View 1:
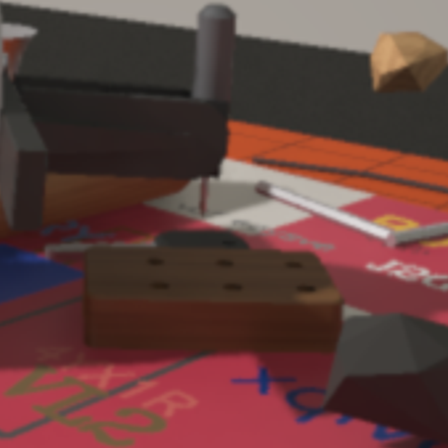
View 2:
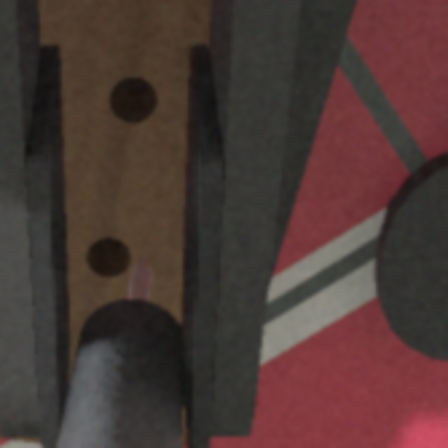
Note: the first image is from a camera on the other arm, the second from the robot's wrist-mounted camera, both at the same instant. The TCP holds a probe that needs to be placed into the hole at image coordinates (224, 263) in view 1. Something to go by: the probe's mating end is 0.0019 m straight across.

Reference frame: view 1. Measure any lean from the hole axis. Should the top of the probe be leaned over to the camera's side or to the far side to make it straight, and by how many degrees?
To the far side, 4 degrees.

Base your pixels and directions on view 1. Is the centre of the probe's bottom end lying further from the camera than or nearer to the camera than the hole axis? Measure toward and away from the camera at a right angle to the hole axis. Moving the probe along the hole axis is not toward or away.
Further

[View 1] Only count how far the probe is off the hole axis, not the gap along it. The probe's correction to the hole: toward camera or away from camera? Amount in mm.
Toward camera, 2 mm.
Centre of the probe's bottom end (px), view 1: (202,217)
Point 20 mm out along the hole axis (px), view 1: (229,184)
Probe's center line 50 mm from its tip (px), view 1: (217,16)
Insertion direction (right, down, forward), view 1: [-0.04, 0.96, 0.26]
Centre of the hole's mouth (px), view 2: (108,258)
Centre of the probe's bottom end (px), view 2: (143,258)
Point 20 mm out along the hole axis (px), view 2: (106,359)
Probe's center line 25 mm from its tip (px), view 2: (124,407)
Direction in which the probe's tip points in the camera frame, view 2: [0.07, -0.55, 0.83]
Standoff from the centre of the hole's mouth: 11 mm
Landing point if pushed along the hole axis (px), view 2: (142,210)
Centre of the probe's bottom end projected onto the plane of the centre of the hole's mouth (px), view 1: (199,259)
